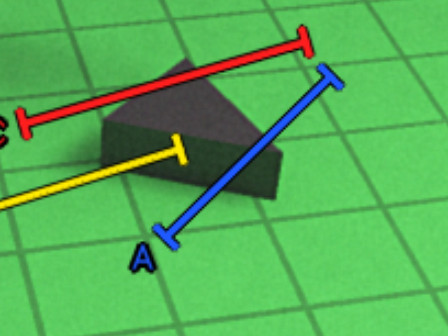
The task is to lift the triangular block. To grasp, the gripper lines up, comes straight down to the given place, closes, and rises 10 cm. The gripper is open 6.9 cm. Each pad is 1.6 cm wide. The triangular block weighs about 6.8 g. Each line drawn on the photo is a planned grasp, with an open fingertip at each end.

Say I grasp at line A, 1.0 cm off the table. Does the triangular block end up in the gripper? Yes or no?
Yes
